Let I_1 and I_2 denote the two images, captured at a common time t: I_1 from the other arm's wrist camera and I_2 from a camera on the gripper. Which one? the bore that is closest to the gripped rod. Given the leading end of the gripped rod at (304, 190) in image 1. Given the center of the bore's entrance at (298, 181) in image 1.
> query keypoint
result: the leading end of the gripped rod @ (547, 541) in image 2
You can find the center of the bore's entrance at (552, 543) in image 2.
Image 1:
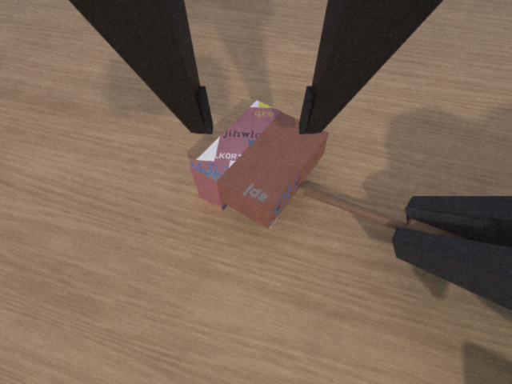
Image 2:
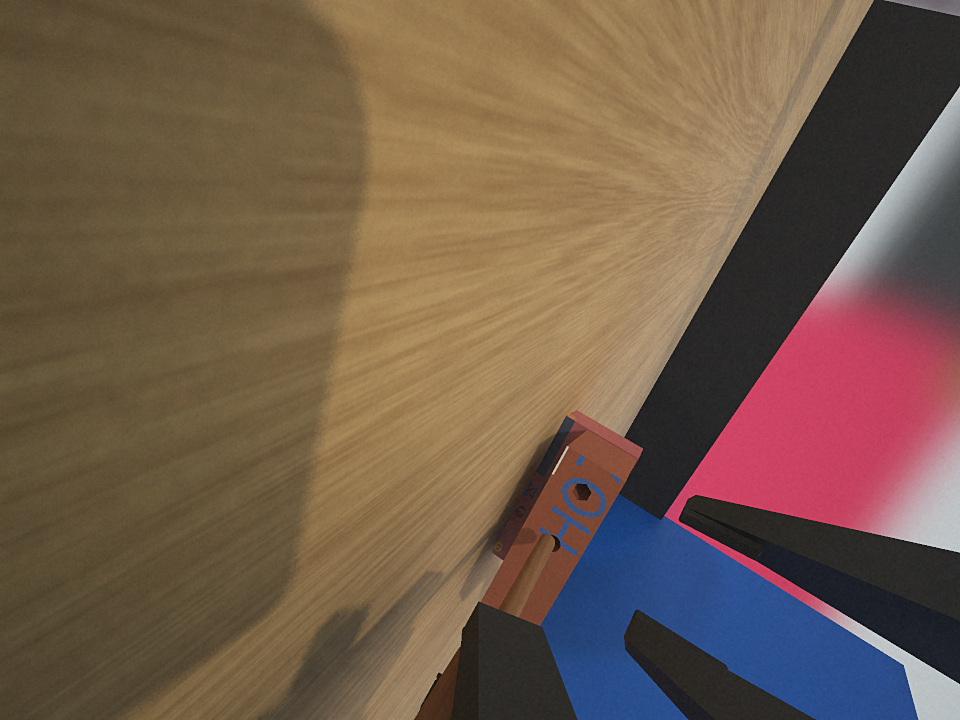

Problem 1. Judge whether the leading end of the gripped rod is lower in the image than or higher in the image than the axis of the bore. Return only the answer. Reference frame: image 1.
lower
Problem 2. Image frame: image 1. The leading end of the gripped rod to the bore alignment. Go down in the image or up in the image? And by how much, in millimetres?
up, 2.3 mm
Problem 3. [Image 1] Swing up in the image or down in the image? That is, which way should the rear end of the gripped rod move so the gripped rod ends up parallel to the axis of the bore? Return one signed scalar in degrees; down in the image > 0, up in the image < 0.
6
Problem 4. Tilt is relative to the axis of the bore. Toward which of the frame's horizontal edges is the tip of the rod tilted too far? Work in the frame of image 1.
Toward the bottom edge
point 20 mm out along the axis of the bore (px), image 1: (337, 201)
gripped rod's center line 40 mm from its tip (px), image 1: (394, 224)
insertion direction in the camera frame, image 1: [-0.83, -0.45, 0.34]
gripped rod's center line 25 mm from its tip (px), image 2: (516, 599)
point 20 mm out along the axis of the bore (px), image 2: (528, 576)
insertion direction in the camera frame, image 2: [0.40, -0.02, 0.92]
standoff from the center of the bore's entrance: 4.9 mm
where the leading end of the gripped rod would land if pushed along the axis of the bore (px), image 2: (552, 534)
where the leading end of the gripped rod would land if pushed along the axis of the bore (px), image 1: (295, 185)
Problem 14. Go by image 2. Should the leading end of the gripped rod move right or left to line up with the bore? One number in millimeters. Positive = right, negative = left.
0.0
